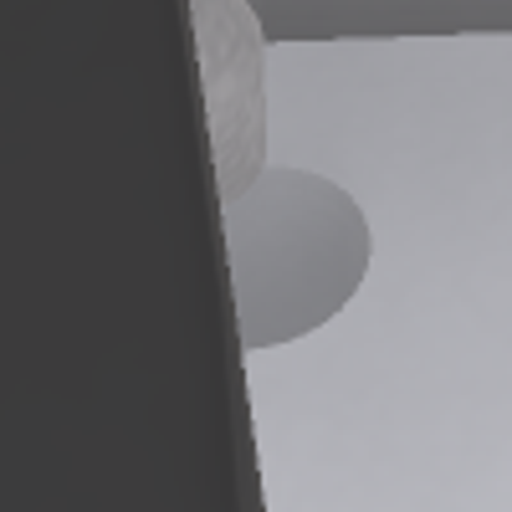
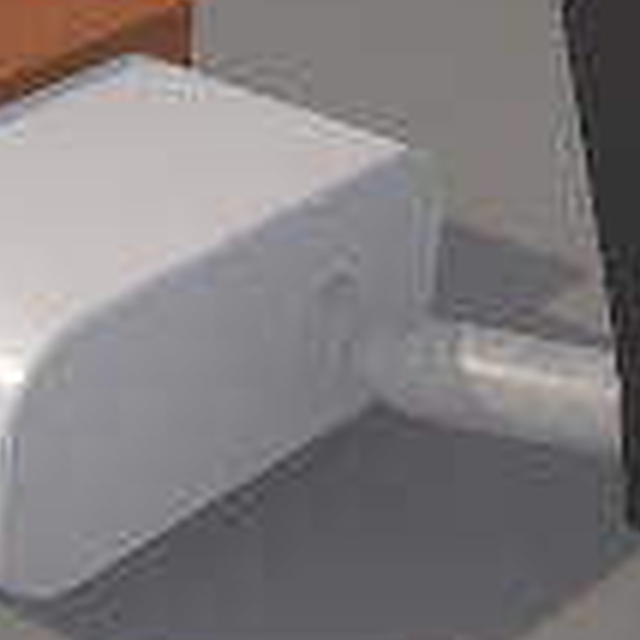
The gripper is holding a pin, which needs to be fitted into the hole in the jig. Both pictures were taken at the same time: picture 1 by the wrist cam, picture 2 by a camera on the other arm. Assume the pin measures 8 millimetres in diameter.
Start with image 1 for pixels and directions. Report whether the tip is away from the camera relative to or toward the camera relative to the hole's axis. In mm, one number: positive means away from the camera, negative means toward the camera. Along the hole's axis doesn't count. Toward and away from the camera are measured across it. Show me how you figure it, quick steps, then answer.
Image 1: tip at (217, 169), hole at (254, 255)
Image 2: tip at (353, 352), hole at (326, 324)
Let g be the gap along the axis, d the offset away from image 1's camera, and s the offset to the right in image 1
s ≈ -0.9 mm
In image 1 it looks 3.1 mm out along the axis: 0.67 g + 0.74 d = 3.1
In image 2 it looks 1.3 mm across the axis (down is positive): 0.74 d + 0.67 s = 1.3
Solving: g = 1.8 mm, d = 2.6 mm
=> 2.6
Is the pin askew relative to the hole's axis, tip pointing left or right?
right
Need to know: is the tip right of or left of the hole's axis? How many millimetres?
left, 0.9 mm
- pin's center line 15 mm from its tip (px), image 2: (543, 390)
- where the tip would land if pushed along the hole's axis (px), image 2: (334, 344)
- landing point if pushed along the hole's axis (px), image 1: (222, 206)
